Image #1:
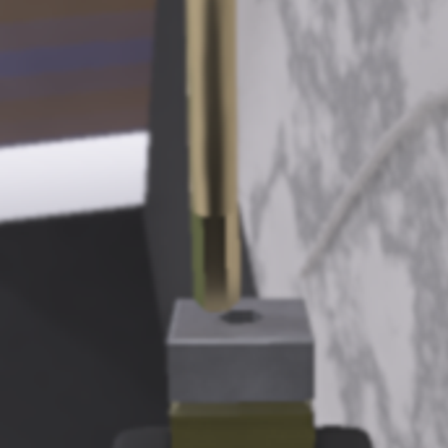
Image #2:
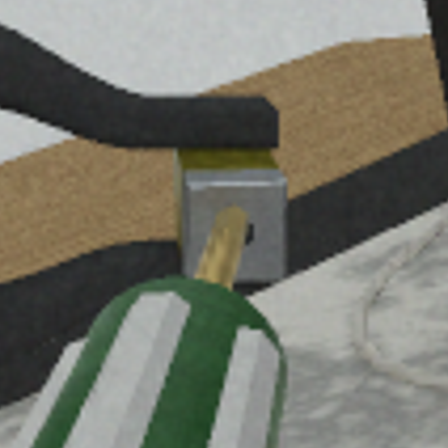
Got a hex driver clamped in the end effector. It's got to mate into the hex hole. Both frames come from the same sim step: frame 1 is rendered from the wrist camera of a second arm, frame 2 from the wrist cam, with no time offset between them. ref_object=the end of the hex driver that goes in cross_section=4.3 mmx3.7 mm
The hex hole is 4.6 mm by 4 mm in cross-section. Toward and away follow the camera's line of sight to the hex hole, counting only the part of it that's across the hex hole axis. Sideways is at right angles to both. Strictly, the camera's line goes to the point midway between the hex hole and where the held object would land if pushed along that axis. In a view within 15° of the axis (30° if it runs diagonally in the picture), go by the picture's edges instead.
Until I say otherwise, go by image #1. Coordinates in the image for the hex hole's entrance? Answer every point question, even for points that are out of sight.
(241, 316)
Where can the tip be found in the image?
(217, 303)
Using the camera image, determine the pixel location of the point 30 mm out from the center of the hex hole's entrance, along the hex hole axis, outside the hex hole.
(238, 0)
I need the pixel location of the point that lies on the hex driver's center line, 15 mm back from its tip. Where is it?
(213, 155)
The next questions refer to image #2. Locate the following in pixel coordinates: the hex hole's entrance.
(237, 233)
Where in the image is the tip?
(233, 220)
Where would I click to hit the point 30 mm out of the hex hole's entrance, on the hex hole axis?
(269, 316)
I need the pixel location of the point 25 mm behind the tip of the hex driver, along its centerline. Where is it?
(211, 286)
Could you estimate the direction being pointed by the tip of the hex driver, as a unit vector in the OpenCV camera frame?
[0.19, -0.19, 0.96]
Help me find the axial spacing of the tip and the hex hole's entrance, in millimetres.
1.6
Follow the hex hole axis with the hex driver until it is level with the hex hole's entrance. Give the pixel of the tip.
(231, 216)
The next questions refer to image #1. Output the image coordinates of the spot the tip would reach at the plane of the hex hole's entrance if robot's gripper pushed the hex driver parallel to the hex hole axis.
(217, 319)
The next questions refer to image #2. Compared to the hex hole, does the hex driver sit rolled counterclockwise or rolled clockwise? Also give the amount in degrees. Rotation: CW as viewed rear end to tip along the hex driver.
Can't tell exactly from this view: probably between 23° clockwise and 7° counterclockwise. A closer look or another angle would help.
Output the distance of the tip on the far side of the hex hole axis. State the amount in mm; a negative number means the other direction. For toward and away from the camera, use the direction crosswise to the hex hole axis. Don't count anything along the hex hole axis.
-2.4
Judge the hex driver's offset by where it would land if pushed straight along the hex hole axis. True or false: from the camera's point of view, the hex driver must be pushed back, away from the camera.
True
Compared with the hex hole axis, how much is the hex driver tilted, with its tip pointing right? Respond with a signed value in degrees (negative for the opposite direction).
11
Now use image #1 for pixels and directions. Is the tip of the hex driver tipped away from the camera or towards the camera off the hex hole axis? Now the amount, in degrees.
12° away
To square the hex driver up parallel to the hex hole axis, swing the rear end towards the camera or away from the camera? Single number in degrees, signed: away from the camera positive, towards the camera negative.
12
